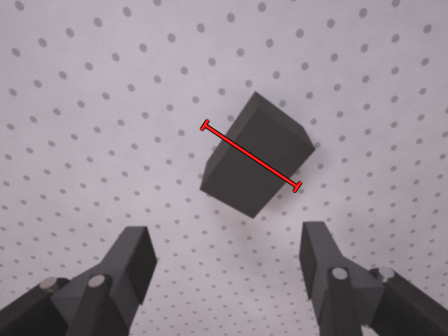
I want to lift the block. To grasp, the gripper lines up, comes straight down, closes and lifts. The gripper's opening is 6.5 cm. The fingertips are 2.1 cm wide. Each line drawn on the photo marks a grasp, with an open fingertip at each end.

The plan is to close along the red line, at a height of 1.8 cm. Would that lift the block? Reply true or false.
true
